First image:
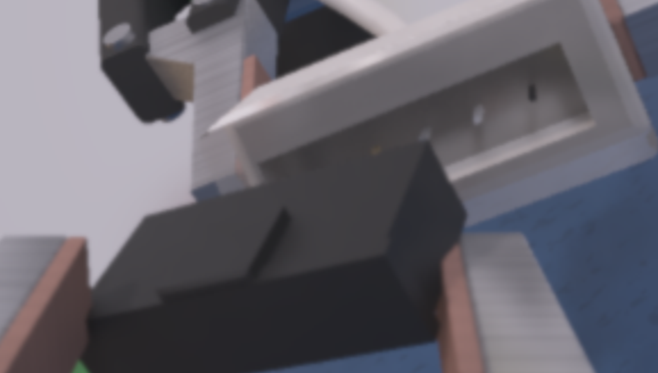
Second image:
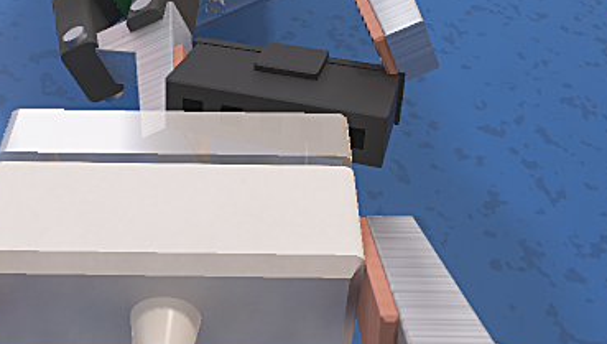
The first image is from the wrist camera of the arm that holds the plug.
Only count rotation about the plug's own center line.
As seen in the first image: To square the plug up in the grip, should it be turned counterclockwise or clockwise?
Clockwise
